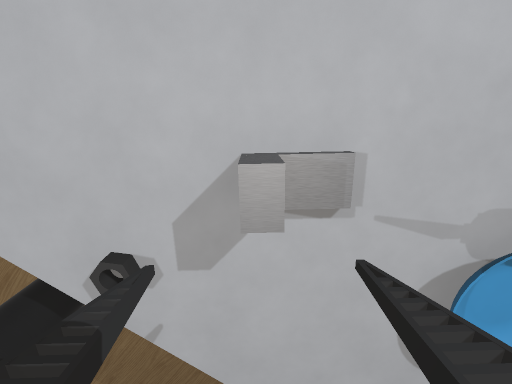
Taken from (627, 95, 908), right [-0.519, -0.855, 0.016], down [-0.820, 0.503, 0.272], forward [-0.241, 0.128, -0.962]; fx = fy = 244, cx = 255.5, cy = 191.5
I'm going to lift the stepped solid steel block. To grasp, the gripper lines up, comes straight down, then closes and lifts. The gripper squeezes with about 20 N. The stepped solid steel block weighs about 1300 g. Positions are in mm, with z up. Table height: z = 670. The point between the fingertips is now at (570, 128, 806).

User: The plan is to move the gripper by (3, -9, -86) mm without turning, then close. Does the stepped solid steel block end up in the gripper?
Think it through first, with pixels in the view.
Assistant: Open fingertips: (201, 199) and (319, 196)
Their height above the table: 50 mm
Way in: clear.
The fingers overlap it by 14 mm from their tips.
Width at the pads: 33 mm
Once gripped, the pads press on it head-on.
Weight: about 1300 g
Center of mass: (278, 185), 16 mm horizontally from the middle of where it's gripped
The pads can hold that.
Answer: Yes

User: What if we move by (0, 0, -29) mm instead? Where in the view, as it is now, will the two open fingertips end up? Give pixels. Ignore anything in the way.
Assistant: (174, 240) and (335, 236)

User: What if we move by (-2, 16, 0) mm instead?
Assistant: (129, 287) and (327, 282)

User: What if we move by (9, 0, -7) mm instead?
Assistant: (149, 247) and (341, 242)

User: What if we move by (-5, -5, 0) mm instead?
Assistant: (170, 273) and (369, 267)
